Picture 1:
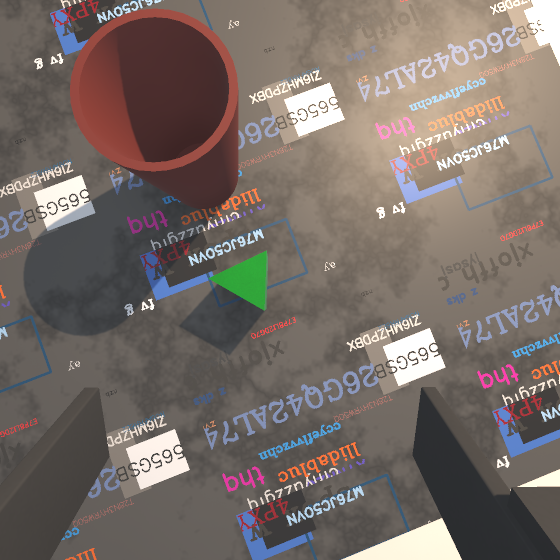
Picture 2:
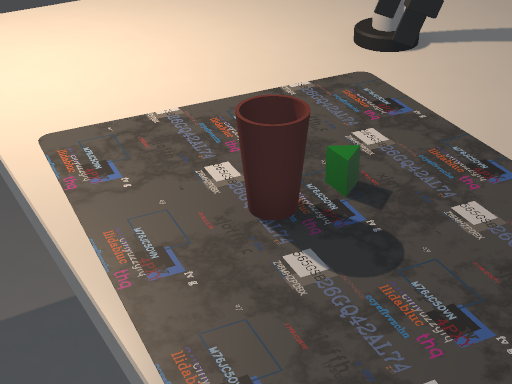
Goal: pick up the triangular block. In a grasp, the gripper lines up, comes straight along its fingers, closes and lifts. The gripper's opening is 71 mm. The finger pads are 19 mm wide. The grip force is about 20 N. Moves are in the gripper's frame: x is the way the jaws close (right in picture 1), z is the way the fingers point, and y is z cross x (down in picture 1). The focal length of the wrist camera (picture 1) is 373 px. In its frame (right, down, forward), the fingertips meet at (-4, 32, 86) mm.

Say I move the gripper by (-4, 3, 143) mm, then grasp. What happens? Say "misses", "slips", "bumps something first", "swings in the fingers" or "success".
success

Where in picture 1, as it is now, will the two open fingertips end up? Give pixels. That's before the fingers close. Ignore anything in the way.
(204, 270) and (322, 270)

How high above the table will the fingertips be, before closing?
14 mm
